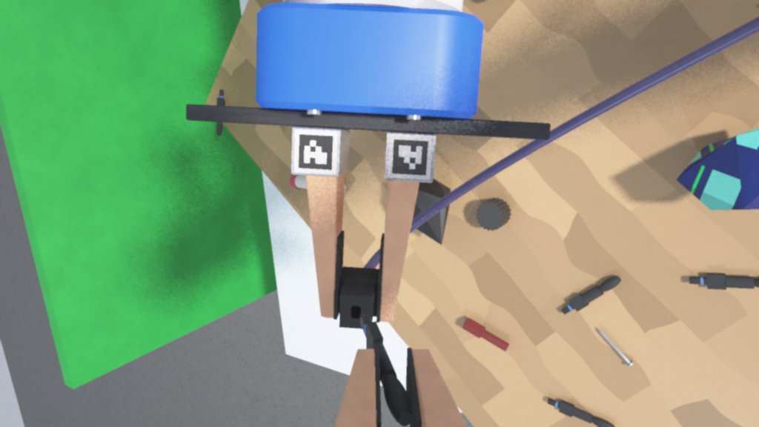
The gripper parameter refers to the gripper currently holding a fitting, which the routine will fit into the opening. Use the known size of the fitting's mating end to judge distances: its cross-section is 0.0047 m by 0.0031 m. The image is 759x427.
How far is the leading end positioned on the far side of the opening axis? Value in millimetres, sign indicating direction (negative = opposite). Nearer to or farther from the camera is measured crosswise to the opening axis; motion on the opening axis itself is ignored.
-3.6
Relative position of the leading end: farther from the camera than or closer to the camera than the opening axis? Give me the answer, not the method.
Closer
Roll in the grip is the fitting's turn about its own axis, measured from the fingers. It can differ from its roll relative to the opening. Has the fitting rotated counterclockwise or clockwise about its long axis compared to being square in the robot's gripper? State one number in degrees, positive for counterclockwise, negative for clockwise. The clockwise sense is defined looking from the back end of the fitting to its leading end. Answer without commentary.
0
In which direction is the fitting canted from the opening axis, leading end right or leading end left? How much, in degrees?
16° left
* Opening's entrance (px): (355, 312)
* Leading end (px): (364, 319)
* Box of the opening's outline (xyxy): [350, 305, 360, 318]
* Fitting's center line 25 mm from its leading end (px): (381, 360)
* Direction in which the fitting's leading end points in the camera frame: [-0.23, -0.32, 0.92]
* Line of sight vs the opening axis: 29°
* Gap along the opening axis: 10.7 mm
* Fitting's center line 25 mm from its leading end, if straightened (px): (358, 359)
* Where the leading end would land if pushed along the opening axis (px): (367, 305)
